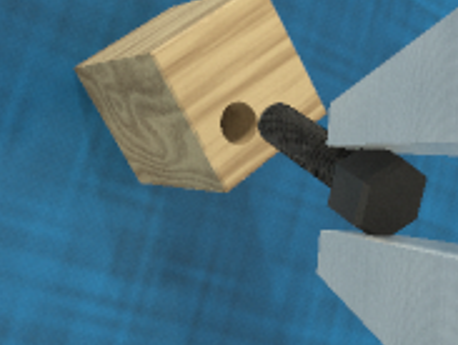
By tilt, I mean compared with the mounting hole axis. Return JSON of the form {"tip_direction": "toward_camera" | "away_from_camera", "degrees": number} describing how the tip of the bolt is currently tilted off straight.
{"tip_direction": "away_from_camera", "degrees": 2}
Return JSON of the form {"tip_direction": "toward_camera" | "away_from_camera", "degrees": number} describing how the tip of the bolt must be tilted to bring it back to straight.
{"tip_direction": "toward_camera", "degrees": 2}
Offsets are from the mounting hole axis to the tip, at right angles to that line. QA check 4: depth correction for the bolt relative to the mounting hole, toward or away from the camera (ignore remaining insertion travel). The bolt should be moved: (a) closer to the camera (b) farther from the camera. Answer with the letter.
b
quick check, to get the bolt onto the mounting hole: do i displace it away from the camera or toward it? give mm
away from the camera, 1.5 mm
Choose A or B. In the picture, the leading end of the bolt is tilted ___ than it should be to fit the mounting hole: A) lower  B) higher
B
